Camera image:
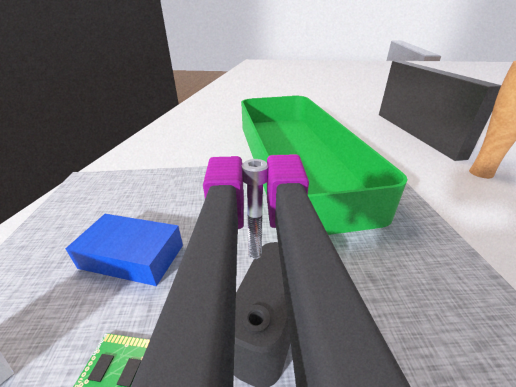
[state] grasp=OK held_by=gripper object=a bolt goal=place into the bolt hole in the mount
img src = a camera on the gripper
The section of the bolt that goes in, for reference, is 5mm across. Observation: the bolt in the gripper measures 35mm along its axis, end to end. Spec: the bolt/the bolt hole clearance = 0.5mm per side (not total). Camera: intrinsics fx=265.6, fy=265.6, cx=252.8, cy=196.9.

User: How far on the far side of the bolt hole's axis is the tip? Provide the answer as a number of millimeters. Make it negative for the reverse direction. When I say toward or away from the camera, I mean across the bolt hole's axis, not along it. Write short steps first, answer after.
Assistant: Tip at x=254, y=254, bolt hole at x=256, y=317
Gap along the axis ≈ 29.9 mm
Pushed straight in, it lands at x=255, y=303
Its miss has a component of 13.6 px away from the camera
Scale that way ≈ 2.24 px/mm
Offset = 13.6 / 2.24 = 6.1 mm
=> 6.1
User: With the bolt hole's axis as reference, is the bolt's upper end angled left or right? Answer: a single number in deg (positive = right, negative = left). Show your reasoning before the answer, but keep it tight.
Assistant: Tip at x=254, y=254
30 mm back along its center line: x=255, y=179
If it were straight, that would be at x=253, y=182
The difference has a component of 2.0 px right
At about 3.41 px/mm, that's 2.0 / 3.41 = 0.6 mm
Its upper end leans asin(0.6 / 30) = 1° that way, so its tip points left
=> 1
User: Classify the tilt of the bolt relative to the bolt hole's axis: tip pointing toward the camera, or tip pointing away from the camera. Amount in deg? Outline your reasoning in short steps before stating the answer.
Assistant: If it were straight, the bolt would be seen about 43° from end-on
It's seen about 46° from end-on
Its upper end leans 46 - 43 = 3° away from the camera, so its tip points toward the camera
=> Toward, 3 deg
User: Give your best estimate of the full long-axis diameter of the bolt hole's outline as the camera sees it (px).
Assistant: 15 px
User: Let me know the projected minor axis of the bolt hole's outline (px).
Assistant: 14 px
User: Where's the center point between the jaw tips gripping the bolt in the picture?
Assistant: x=254, y=179
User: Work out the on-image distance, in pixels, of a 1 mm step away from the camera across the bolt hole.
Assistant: 2.4
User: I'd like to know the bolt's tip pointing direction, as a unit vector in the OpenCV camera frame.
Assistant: [0.00, 0.85, 0.53]
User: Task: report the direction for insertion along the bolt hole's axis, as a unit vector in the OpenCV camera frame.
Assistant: [0.02, 0.82, 0.57]
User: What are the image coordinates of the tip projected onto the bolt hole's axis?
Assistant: x=255, y=267
